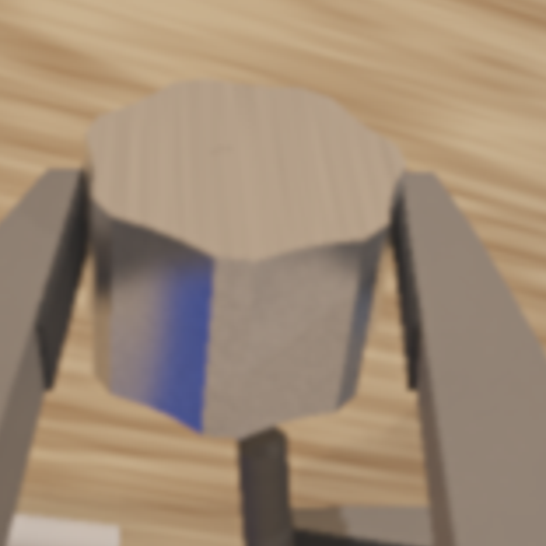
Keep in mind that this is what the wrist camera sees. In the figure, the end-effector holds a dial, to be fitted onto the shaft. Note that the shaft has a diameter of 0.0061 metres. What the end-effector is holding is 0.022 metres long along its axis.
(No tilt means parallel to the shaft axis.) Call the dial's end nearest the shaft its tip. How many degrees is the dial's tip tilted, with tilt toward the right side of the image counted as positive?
-7°

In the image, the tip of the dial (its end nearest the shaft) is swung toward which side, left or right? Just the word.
left

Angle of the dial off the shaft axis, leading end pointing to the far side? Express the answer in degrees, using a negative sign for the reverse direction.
6

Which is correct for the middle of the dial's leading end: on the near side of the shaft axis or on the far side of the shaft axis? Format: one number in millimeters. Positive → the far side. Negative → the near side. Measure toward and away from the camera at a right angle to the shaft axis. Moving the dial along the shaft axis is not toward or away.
0.7

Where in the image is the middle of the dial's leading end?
(230, 331)

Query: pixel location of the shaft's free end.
(261, 433)

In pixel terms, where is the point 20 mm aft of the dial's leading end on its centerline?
(244, 179)

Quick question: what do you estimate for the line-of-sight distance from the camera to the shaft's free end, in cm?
13.7 cm

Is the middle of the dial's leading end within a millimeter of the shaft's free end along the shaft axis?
no

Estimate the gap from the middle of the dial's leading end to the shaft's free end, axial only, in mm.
14.1 mm

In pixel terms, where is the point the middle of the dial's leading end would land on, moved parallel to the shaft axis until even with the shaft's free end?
(237, 432)

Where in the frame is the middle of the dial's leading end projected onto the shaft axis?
(255, 333)
